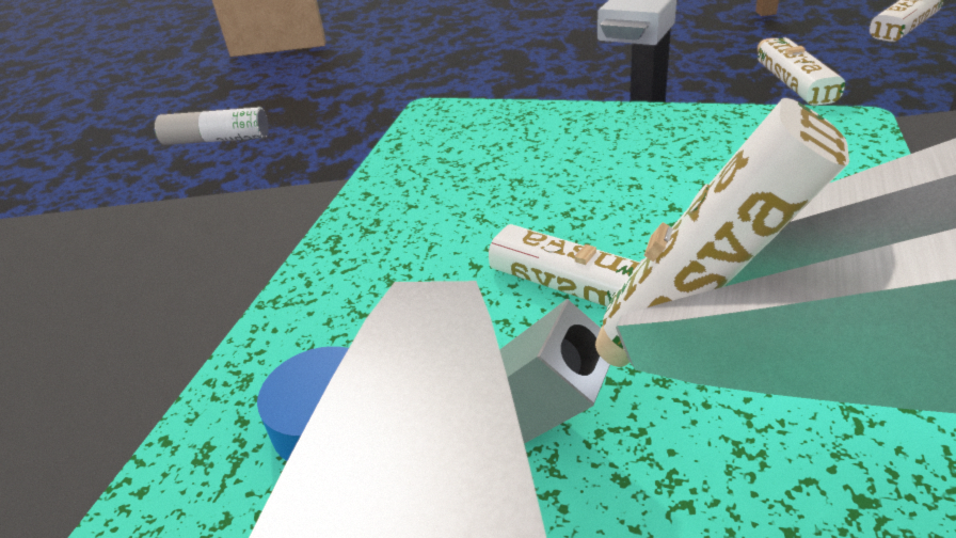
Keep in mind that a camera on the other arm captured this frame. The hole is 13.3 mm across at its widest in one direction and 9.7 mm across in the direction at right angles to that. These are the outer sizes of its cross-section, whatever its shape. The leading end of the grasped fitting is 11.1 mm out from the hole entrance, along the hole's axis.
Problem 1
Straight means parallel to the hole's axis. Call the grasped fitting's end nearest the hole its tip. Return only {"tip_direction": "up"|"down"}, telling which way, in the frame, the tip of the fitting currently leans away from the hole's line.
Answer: {"tip_direction": "down"}
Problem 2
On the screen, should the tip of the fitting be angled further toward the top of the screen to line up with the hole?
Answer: Yes
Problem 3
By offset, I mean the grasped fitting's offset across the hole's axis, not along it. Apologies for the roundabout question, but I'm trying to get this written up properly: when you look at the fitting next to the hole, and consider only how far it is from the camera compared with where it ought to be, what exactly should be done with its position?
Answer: Move it farther from the camera
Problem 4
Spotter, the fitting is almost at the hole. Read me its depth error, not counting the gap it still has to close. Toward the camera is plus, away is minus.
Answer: +3.2 mm
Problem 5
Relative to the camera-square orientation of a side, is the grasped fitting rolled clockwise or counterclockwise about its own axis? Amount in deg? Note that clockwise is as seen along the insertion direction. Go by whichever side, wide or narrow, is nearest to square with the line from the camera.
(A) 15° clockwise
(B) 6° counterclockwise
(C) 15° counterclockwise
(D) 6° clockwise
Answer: C
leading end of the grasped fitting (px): (613, 346)
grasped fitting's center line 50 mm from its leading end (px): (782, 164)
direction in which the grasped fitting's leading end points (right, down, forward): [-0.41, 0.65, 0.64]
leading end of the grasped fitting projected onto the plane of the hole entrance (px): (580, 366)
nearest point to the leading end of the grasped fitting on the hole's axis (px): (613, 328)
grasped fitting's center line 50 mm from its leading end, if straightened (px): (826, 214)
